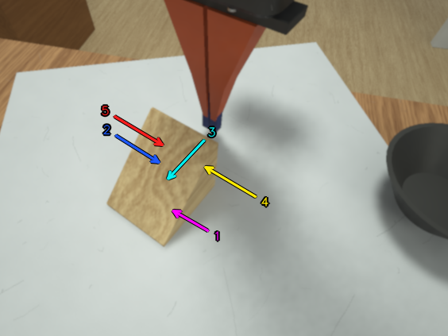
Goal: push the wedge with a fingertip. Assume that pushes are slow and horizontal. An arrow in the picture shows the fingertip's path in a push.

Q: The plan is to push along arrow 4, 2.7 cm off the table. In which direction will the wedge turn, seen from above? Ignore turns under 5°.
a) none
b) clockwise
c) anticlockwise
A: c
